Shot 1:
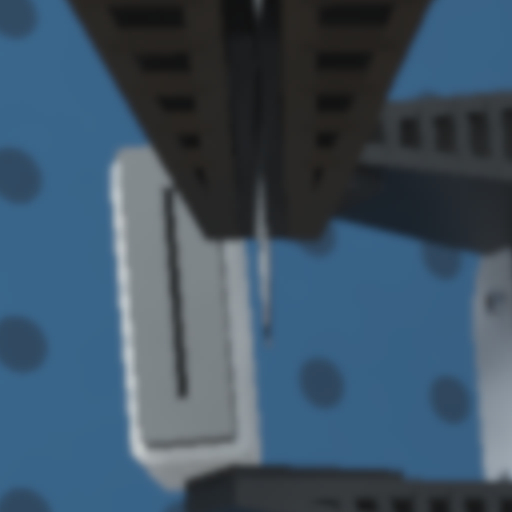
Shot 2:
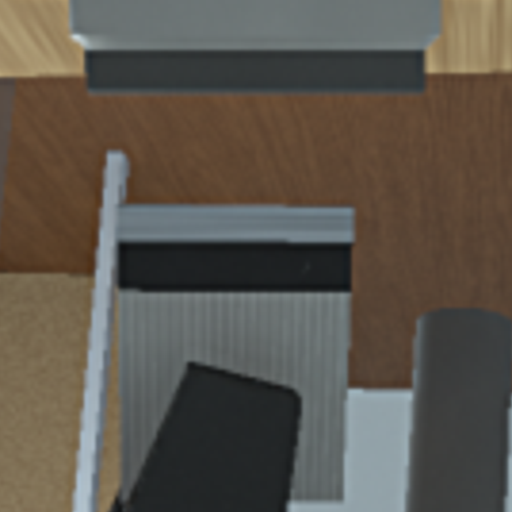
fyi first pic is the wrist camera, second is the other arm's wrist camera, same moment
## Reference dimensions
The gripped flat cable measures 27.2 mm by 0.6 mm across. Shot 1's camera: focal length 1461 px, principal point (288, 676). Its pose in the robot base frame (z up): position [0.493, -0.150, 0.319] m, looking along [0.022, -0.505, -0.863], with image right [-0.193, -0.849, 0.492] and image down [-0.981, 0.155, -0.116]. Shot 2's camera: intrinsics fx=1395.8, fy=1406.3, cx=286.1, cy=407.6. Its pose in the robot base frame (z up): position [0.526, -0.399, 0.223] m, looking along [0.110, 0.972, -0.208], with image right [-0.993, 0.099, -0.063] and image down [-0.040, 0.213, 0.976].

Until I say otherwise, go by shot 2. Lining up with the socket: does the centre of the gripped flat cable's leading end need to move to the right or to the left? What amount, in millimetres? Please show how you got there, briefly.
Leading end at (235, 205), socket at (256, 86)
Gap along the axis ≈ 11.6 mm
Pushed straight in, it lands at (234, 102)
Its miss has a component of 22.5 px to the left
Scale that way ≈ 8.6 px/mm
Offset = 22.5 / 8.6 = 2.6 mm
Final answer: 2.6 mm right
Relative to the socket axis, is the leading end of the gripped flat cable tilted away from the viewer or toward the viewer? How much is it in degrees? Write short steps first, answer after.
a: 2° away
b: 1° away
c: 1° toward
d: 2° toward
Leading end at (235, 205)
10 mm back along its center line: (234, 291)
If it were straight, that would be at (236, 290)
The difference has a component of 0.8 px toward the viewer
At about 2.3 px/mm, that's 0.8 / 2.3 = 0.3 mm
Its tail end leans asin(0.3 / 10) = 2° that way, so its leading end points away from the viewer
Final answer: a
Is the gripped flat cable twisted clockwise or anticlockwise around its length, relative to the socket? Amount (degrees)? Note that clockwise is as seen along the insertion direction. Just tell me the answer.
4° clockwise
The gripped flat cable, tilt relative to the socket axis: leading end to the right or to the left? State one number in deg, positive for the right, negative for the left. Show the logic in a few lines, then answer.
Leading end at (235, 205)
10 mm back along its center line: (234, 291)
If it were straight, that would be at (236, 290)
The difference has a component of 1.9 px to the left
At about 8.54 px/mm, that's 1.9 / 8.54 = 0.2 mm
Its tail end leans asin(0.2 / 10) = 1° that way, so its leading end points to the right
Final answer: 1
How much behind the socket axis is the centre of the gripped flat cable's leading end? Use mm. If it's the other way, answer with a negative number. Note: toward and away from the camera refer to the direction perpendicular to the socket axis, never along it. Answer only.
-12.9
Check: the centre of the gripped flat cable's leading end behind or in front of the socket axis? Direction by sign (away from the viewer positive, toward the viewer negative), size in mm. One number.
-12.9
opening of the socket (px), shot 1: (175, 292)
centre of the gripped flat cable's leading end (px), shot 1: (267, 239)
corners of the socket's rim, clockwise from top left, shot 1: (162, 188), (172, 187), (188, 396), (178, 397)
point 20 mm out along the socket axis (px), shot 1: (155, 245)
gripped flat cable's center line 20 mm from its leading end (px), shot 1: (263, 178)
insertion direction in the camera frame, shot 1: [0.04, 0.01, 1.00]
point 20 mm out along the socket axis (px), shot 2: (257, 250)
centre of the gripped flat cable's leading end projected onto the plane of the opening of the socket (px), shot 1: (272, 266)
